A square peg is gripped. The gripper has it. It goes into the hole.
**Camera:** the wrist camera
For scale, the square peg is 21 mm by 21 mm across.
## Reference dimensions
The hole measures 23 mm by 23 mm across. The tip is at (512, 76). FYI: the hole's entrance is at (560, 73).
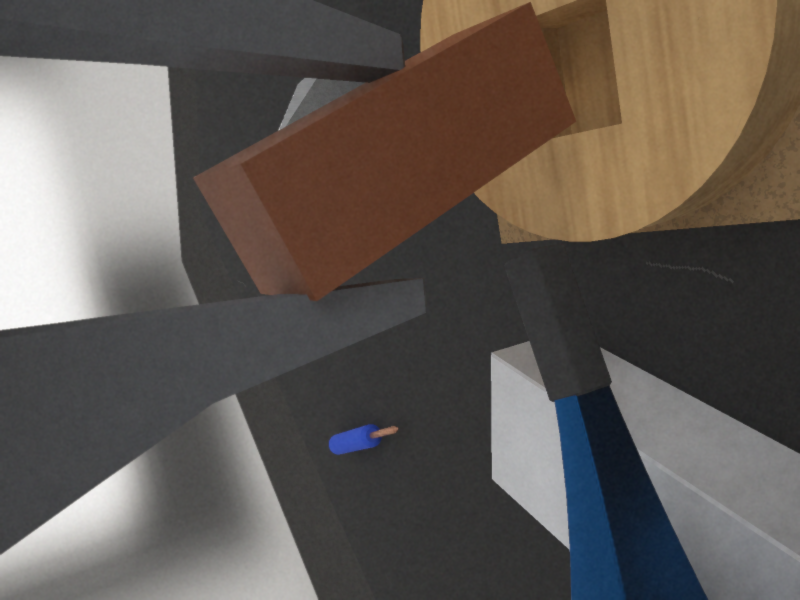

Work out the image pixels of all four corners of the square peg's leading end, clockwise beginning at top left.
(453, 34), (530, 1), (576, 121), (497, 137)

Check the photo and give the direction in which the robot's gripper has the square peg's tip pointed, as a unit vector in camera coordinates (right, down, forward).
[0.73, -0.54, 0.42]

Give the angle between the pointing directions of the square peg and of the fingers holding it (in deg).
27 degrees

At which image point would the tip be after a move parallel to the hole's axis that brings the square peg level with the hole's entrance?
(554, 73)

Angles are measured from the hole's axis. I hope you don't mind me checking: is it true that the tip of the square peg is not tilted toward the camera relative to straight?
No

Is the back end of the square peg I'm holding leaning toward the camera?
No.

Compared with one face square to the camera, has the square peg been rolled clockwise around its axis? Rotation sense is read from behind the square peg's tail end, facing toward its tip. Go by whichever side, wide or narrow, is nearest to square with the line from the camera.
yes

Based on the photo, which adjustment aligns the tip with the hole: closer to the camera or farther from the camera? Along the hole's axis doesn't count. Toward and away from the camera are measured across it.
closer

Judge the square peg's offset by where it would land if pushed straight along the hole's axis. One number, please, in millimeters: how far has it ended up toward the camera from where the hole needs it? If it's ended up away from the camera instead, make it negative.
-1 mm

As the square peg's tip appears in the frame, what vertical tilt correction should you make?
Tip tilted down

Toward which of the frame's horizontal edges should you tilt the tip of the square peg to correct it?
Toward the bottom edge
